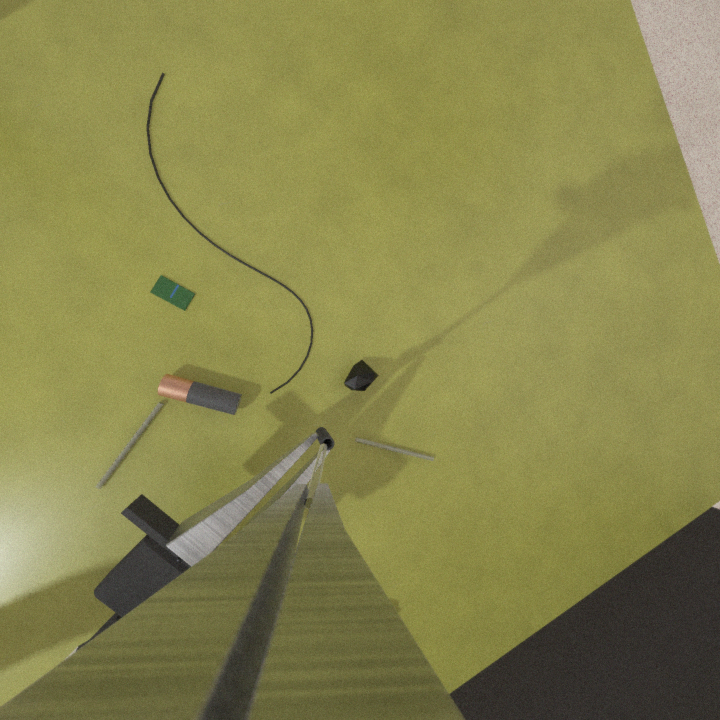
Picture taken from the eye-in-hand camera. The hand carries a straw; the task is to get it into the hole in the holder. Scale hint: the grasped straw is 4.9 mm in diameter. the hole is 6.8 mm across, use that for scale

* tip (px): (323, 447)
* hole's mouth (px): (327, 443)
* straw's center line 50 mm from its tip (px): (317, 470)
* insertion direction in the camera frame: [-0.23, 0.02, 0.97]
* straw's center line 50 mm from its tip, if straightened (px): (334, 468)
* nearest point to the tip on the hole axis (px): (329, 446)
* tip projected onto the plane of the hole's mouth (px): (322, 444)
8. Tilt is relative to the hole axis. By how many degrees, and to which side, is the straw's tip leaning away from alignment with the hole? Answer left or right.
10 degrees, right
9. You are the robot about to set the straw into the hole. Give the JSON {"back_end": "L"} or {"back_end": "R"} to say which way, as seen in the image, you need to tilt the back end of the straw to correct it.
{"back_end": "R"}
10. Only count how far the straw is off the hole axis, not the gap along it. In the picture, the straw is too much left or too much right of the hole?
Too much left
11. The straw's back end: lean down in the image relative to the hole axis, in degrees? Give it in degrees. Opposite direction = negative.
1
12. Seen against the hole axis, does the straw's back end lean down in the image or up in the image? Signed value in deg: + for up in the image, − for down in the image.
-1
